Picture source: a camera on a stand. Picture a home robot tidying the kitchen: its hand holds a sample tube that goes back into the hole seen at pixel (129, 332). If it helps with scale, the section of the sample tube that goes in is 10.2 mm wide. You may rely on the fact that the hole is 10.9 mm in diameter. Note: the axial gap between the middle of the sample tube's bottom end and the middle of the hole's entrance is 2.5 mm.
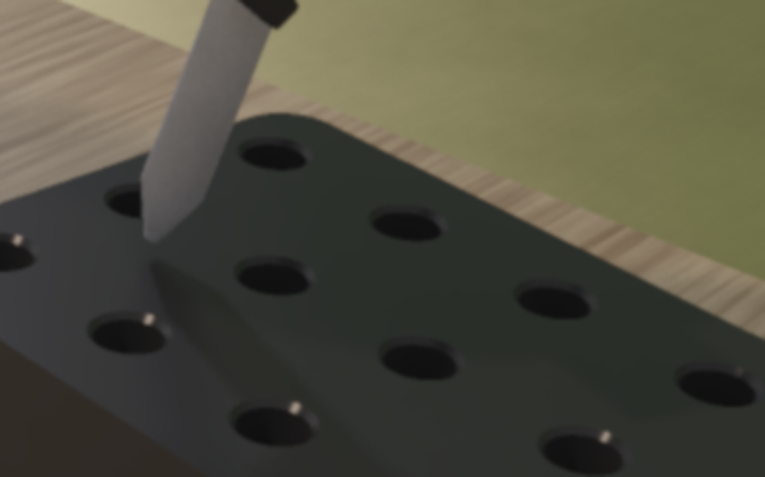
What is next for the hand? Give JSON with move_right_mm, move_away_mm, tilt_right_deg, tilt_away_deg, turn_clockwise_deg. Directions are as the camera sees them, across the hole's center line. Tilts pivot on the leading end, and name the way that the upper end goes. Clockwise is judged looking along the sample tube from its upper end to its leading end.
{"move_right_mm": -2.3, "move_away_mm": -25.4, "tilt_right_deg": -16, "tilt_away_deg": -4, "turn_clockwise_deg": 0}

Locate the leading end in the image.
[152, 238]

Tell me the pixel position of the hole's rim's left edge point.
[92, 329]

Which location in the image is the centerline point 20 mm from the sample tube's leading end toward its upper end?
[196, 126]

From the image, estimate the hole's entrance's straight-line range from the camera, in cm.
38.4 cm

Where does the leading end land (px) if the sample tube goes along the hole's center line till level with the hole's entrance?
[151, 252]

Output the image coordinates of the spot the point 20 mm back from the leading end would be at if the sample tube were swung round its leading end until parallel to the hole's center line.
[161, 123]

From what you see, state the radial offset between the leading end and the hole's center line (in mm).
25
